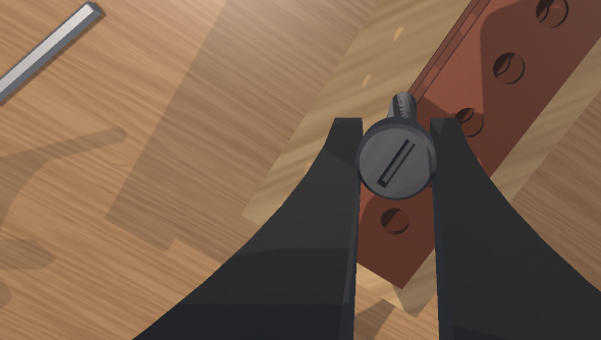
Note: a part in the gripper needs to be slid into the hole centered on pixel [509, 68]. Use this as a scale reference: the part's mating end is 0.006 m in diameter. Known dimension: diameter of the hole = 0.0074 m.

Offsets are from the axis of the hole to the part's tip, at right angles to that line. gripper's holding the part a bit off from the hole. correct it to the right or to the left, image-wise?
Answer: to the right

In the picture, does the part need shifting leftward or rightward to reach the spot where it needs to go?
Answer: It needs shifting rightward.

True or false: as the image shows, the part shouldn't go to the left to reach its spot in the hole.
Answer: True

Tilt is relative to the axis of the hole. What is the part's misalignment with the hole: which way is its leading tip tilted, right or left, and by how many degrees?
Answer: Right, 3 degrees

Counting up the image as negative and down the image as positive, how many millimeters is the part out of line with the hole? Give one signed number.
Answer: +6.9 mm
